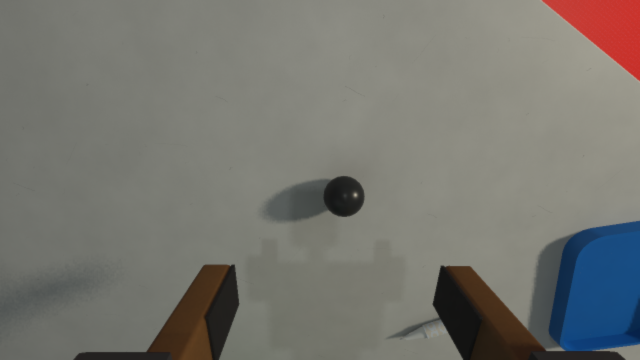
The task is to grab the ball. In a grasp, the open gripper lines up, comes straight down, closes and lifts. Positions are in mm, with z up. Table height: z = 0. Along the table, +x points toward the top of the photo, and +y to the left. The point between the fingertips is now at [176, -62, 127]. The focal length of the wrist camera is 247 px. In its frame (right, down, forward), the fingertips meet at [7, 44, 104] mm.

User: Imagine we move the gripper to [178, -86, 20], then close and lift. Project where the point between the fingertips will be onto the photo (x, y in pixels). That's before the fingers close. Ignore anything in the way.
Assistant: [356, 188]

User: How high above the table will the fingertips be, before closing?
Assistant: 20 mm

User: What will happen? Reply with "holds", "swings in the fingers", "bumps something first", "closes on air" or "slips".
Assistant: holds
